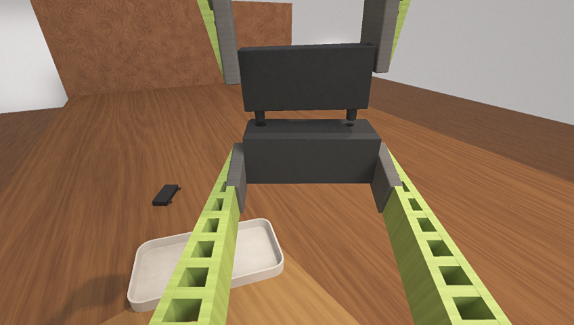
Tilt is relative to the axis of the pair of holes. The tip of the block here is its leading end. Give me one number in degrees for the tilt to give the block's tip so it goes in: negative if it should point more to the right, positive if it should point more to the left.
+3°
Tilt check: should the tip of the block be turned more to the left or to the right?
left
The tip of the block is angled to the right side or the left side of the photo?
It is angled to the right side.
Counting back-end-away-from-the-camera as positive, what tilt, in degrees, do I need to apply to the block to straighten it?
2 degrees
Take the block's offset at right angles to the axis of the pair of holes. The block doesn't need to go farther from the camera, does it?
Yes, it does.
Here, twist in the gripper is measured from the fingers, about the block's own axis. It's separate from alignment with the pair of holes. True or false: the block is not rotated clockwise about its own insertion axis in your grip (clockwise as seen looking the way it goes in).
False
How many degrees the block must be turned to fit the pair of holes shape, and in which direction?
3° counterclockwise
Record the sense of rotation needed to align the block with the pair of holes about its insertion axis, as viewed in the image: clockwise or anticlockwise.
anticlockwise
